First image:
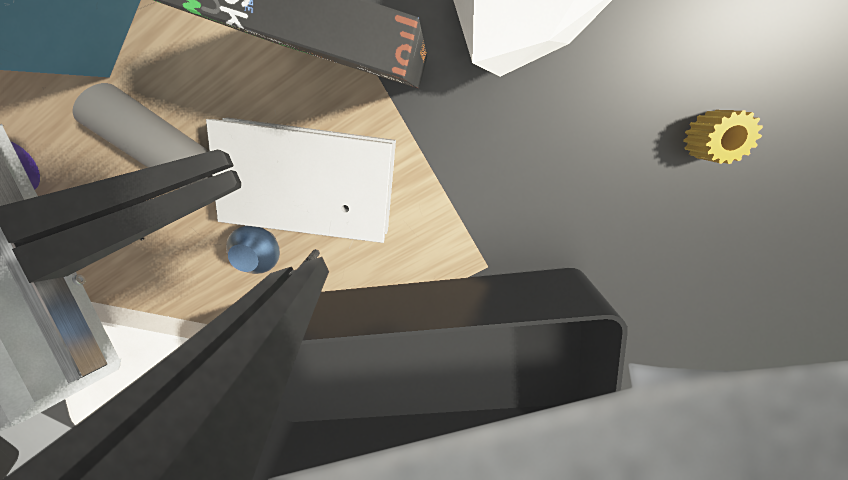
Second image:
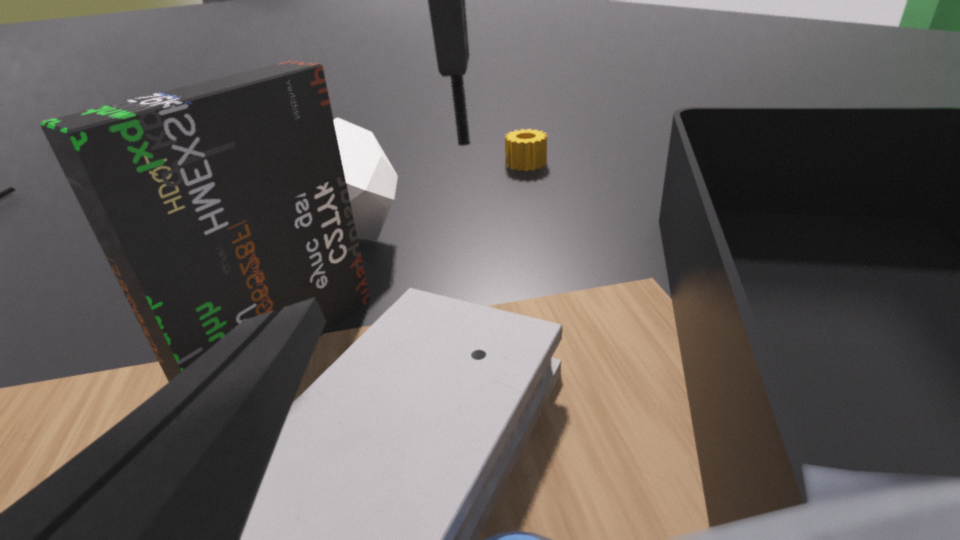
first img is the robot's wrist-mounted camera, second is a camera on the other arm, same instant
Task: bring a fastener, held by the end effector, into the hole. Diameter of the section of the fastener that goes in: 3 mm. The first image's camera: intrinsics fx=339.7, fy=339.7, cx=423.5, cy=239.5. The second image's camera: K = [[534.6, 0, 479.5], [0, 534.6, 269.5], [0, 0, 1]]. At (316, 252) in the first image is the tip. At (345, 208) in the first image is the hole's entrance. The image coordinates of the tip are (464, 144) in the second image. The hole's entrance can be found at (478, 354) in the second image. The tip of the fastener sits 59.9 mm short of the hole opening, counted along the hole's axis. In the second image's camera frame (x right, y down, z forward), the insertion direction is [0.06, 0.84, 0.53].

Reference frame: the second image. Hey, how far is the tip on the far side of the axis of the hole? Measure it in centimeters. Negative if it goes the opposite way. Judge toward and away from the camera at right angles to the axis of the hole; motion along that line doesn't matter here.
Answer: 0.43
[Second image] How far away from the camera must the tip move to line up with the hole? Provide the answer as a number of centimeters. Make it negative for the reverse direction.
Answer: -0.43
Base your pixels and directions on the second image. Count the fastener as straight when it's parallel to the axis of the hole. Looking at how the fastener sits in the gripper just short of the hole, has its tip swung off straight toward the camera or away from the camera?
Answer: Its tip has swung 3° toward the camera.
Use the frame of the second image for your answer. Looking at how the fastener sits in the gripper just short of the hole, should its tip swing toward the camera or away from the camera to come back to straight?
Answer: Its tip should swing 3° away from the camera.
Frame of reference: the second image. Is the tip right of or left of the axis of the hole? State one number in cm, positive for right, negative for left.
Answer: 0.03
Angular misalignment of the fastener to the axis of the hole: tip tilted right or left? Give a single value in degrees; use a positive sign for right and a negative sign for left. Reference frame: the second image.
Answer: 2
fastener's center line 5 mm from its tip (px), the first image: (311, 257)
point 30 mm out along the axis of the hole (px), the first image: (328, 228)
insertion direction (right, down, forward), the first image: [0.03, -0.38, 0.92]
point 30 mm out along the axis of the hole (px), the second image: (471, 264)
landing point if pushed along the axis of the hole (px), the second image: (478, 344)
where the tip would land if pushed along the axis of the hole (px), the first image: (352, 206)
